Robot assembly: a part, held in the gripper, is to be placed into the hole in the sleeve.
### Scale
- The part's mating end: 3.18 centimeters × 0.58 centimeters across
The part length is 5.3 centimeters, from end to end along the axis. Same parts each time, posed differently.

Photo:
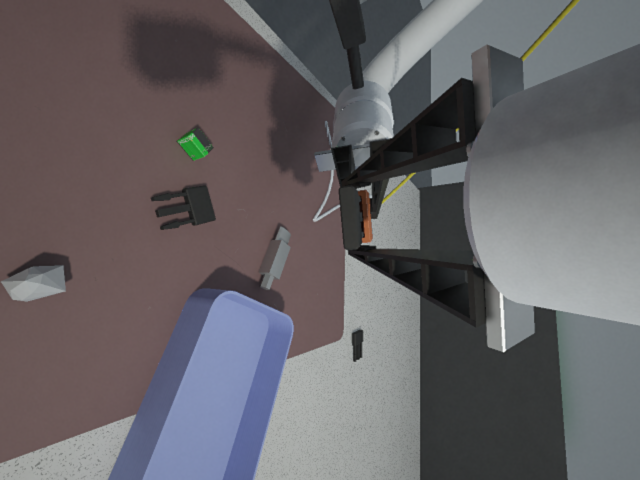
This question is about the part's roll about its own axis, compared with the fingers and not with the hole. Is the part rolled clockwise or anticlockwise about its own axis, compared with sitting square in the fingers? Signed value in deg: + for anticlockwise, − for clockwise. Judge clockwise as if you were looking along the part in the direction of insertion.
0
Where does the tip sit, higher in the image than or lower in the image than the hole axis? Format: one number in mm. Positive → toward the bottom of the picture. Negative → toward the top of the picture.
0.0
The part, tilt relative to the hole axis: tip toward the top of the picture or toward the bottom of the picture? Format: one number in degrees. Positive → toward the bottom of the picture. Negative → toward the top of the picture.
0
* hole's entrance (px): (358, 217)
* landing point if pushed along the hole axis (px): (358, 217)

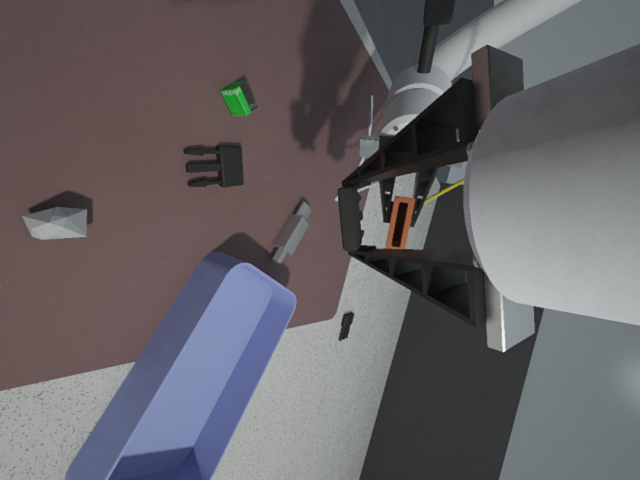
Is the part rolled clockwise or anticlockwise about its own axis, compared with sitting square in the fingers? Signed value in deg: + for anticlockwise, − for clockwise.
0
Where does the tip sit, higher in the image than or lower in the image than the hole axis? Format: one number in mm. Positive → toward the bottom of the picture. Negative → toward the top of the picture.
-6.5
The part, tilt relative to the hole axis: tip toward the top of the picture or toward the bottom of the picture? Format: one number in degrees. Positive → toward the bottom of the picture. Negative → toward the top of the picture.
2
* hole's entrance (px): (399, 225)
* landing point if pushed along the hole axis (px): (359, 215)

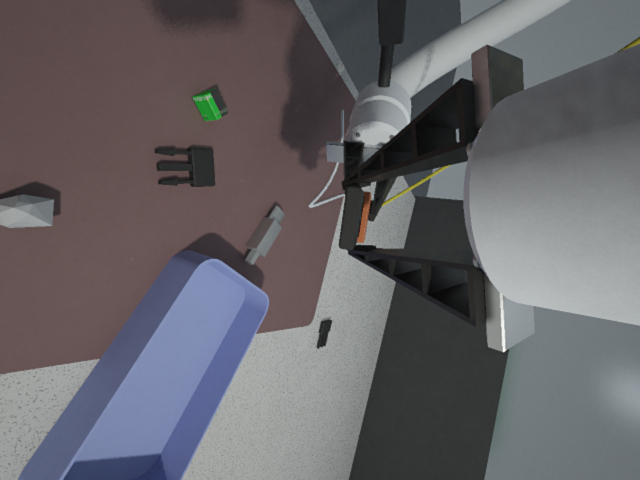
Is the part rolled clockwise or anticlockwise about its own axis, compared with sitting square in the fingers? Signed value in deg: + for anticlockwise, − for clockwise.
-13
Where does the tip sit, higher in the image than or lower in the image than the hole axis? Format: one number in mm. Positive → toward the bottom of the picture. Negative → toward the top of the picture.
0.0
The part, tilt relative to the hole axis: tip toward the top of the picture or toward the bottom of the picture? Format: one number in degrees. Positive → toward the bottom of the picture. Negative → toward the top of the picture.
0
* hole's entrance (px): (357, 216)
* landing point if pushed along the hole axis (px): (358, 216)

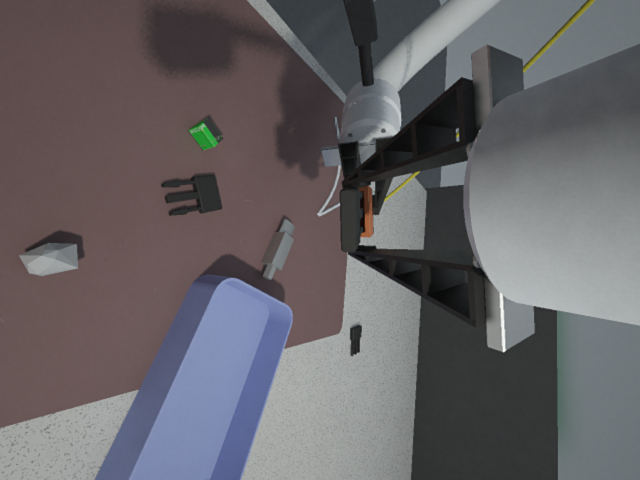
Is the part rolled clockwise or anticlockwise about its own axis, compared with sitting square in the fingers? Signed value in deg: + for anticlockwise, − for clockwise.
-5
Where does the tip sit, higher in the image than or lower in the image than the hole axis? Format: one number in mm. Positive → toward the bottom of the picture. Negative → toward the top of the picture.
0.3
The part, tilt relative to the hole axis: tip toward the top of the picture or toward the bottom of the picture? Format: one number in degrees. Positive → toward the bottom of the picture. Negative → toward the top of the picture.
-6
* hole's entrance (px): (360, 212)
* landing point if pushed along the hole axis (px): (360, 212)

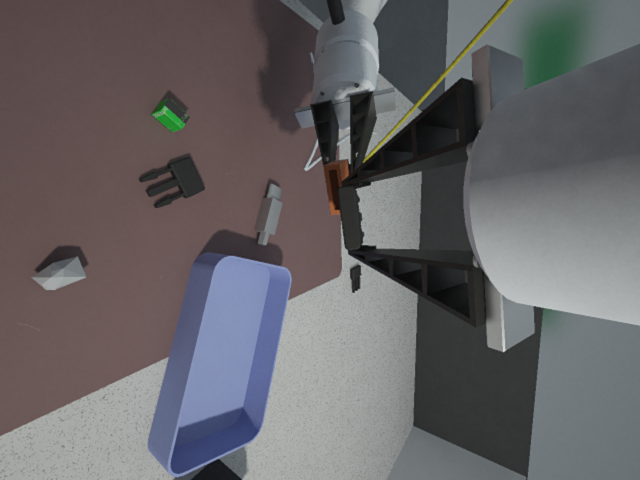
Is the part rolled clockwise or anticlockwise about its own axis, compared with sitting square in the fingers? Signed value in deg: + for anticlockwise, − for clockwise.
2
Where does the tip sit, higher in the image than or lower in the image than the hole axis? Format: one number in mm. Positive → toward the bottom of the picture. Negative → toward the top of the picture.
15.1
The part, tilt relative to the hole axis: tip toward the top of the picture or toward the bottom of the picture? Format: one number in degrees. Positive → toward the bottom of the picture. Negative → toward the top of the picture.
16
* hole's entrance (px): (335, 190)
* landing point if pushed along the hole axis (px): (361, 210)

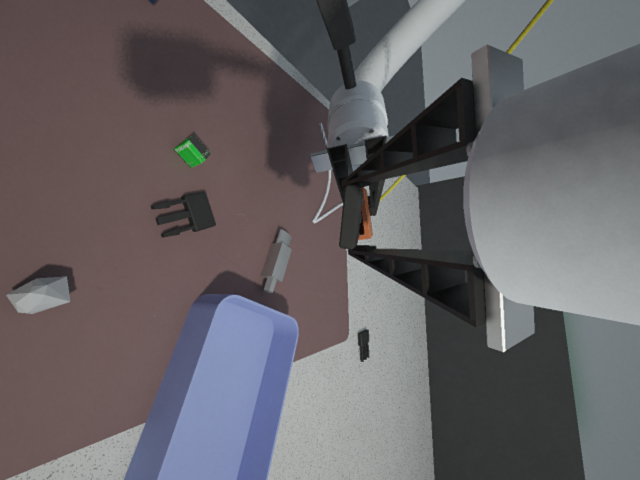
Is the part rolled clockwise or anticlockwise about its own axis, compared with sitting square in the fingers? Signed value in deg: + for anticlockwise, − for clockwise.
-11
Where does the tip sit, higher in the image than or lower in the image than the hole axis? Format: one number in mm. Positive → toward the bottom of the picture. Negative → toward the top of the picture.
3.1
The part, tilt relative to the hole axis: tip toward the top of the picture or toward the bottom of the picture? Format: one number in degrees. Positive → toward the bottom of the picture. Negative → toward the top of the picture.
1
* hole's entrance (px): (357, 214)
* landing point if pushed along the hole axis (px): (358, 218)

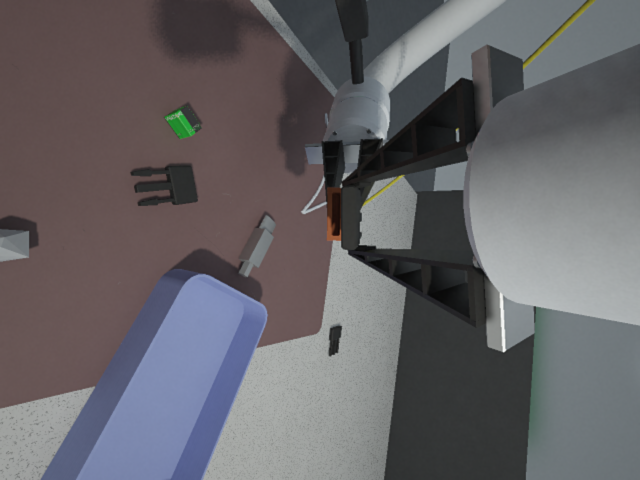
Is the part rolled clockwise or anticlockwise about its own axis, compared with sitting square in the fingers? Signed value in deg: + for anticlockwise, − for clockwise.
-5
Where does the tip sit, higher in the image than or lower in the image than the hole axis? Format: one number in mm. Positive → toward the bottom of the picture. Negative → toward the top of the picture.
2.0
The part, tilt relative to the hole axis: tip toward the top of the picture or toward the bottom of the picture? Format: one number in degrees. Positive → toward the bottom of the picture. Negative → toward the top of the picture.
0
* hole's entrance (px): (336, 214)
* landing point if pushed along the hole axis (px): (358, 217)

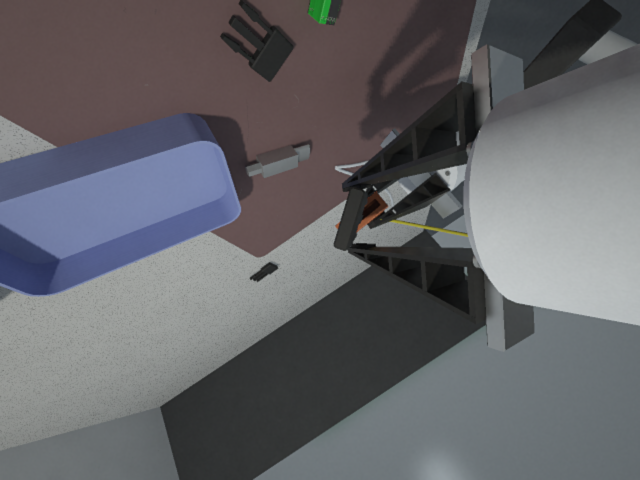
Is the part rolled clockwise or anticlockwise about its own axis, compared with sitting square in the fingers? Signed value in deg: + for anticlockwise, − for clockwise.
-22
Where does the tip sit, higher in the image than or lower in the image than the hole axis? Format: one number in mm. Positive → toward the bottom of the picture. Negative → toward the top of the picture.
1.5
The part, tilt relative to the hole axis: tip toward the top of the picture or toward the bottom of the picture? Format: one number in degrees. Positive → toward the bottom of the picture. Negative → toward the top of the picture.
0
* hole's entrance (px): (360, 216)
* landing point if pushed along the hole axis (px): (358, 218)
